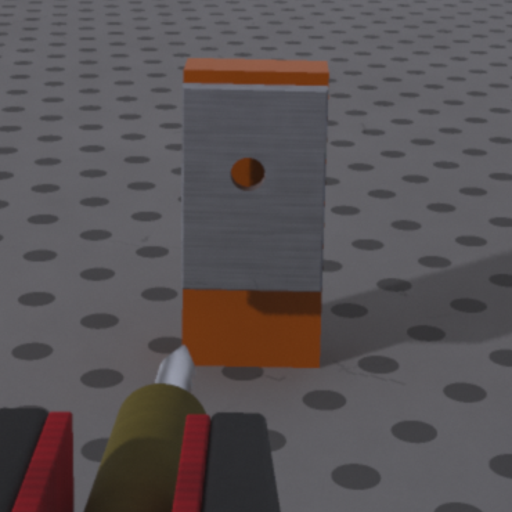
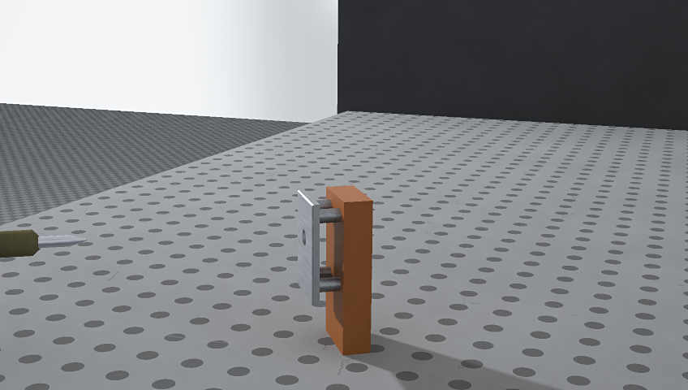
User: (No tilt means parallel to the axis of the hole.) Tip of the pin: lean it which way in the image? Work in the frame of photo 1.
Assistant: Left
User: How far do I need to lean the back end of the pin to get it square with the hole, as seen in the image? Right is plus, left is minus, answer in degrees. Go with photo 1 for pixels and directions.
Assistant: 2°
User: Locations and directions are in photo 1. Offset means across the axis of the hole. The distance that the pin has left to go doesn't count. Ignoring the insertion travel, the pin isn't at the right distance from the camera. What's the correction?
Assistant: Move it farther from the camera.
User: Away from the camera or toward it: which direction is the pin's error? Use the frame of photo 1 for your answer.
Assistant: Toward the camera.
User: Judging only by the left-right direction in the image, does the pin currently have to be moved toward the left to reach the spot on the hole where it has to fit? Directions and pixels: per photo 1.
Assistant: No
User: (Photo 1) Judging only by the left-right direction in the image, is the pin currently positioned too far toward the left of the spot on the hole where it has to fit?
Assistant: Yes
